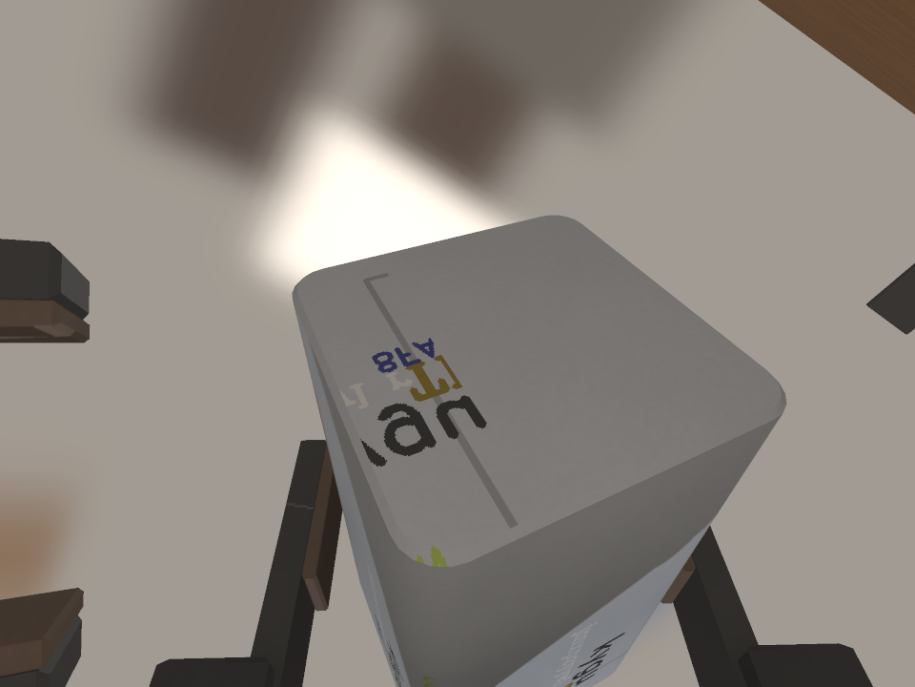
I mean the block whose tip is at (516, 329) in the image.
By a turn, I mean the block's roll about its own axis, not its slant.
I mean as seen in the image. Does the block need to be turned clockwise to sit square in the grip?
Yes
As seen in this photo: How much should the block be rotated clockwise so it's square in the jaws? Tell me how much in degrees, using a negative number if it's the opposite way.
+24
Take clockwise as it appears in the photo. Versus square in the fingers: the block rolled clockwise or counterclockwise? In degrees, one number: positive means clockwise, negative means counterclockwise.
-24
